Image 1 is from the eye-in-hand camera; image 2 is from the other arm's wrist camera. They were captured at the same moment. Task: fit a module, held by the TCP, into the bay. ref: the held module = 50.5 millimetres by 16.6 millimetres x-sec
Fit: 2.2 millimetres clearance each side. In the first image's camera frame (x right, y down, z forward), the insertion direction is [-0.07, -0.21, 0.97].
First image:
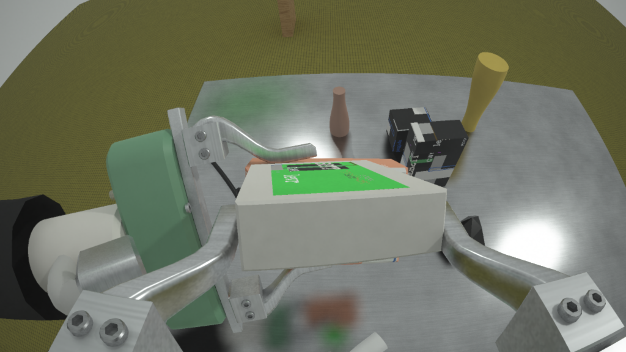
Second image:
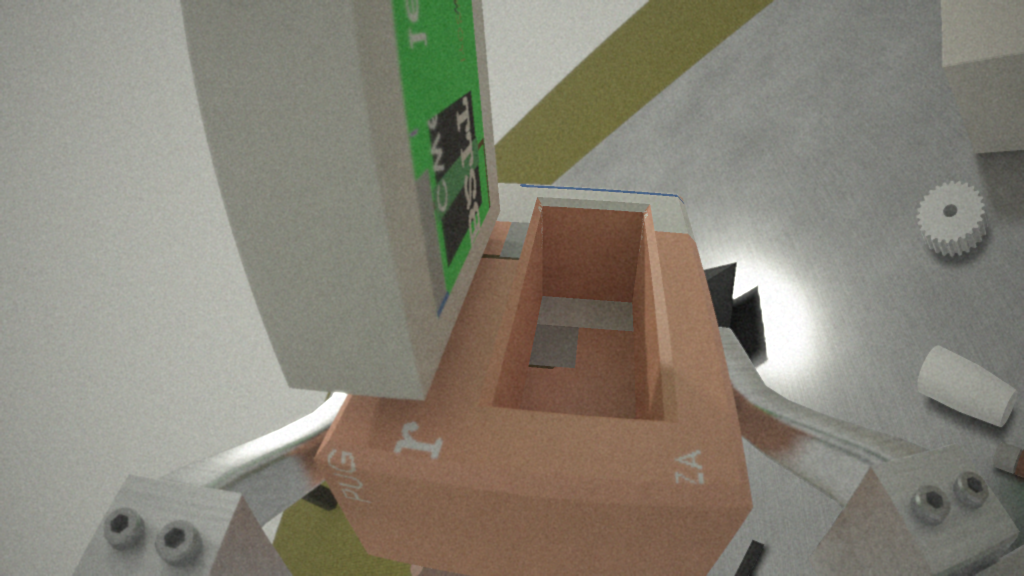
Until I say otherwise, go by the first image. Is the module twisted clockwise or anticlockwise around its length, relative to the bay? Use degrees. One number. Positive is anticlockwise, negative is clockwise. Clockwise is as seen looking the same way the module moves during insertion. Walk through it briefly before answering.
Across its leading end, its midline runs from (253,183) to (364,178)
Matched to the bay, that would run from (253,181) to (364,180)
So it's rolled about 2° anticlockwise
So: 2

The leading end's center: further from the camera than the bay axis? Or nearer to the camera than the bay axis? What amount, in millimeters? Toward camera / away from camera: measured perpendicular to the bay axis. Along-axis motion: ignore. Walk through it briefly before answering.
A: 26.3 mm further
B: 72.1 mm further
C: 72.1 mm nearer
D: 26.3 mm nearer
The first image: leading end at (310,180), bay at (329,229)
The second image: leading end at (418,282), bay at (589,277)
Let g be the gap along the axis, d the offset away from the first image's camera, and s the offset to the right in the first image
s ≈ -2.1 mm
In the first image it looks -22.8 mm out along the axis: 0.4 g + 0.92 d + 0.02 s = -22.8
In the second image it looks -2.4 mm out along the axis: 0.83 g + 0.16 d + 0.53 s = -2.4
Solving: g = 3.5 mm, d = -26.3 mm
So: D

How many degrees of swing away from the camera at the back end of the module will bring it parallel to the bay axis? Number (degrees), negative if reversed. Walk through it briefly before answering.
Leading end at (310,180)
50 mm back along its center line: (334,211)
If it were straight, that would be at (321,221)
The difference has a component of 5.3 px nearer to the camera
At about 3.33 px/mm, that's 5.3 / 3.33 = 1.6 mm
Its back end leans asin(1.6 / 50) = 2° that way, so its leading end points further from the camera
So: 2

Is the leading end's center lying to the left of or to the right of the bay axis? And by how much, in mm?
Left, 2.1 mm

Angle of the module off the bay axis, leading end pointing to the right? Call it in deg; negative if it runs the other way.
-5

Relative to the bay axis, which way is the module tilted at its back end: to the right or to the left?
Right

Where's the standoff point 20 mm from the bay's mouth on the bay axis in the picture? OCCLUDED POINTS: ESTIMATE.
(335,248)

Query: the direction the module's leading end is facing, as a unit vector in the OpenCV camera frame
[-0.14, -0.16, 0.98]

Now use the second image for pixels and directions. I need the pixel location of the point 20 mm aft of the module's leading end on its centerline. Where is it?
(396,150)

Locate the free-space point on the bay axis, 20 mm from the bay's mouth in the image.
(595,158)

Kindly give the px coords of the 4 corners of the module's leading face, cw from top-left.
(418,218), (496,216), (421,400), (298,389)

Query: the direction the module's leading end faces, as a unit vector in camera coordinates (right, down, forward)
[0.07, 0.86, 0.51]

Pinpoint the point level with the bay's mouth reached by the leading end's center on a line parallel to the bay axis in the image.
(422,301)

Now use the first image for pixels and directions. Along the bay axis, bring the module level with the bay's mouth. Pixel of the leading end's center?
(309,179)
